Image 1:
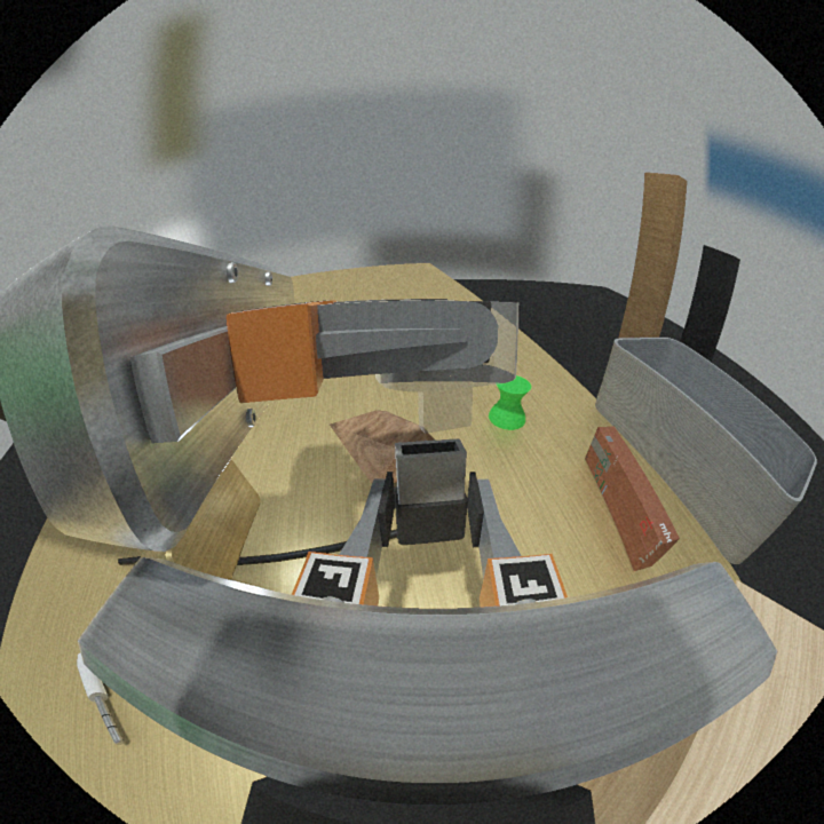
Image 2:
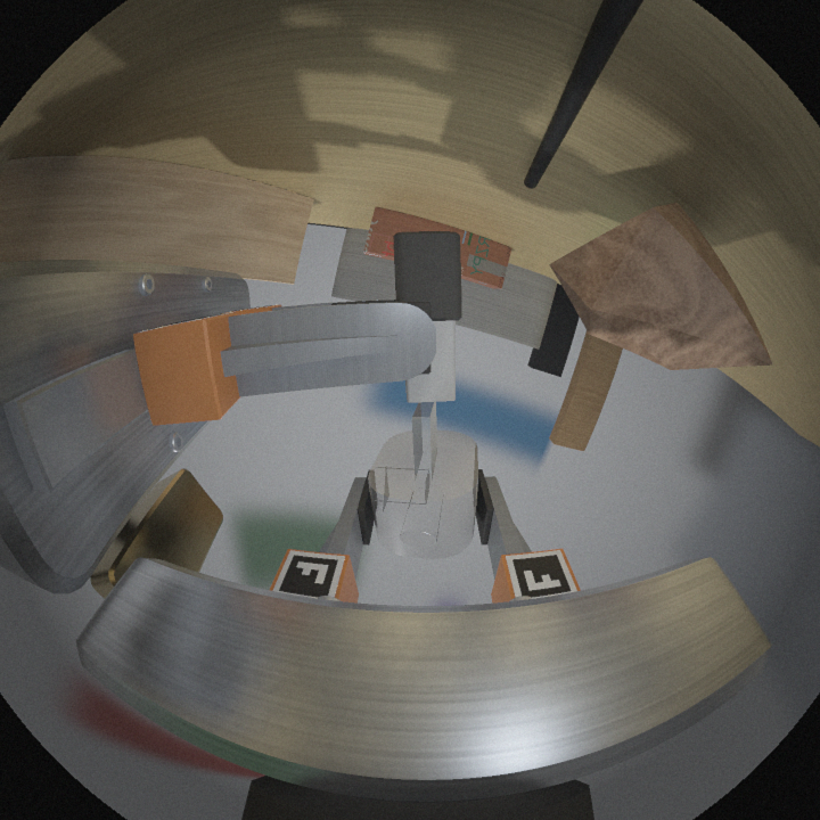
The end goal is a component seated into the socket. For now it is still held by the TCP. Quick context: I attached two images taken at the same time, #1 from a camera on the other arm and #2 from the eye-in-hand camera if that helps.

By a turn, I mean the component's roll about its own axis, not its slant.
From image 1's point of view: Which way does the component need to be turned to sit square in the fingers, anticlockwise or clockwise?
Clockwise

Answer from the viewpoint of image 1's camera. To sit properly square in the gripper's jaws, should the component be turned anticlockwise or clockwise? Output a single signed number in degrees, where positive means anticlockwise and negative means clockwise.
-8

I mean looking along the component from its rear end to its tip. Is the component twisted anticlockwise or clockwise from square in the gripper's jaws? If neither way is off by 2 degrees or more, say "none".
Anticlockwise

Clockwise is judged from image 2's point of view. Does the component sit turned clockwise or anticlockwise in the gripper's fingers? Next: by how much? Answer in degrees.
Clockwise, 8 degrees
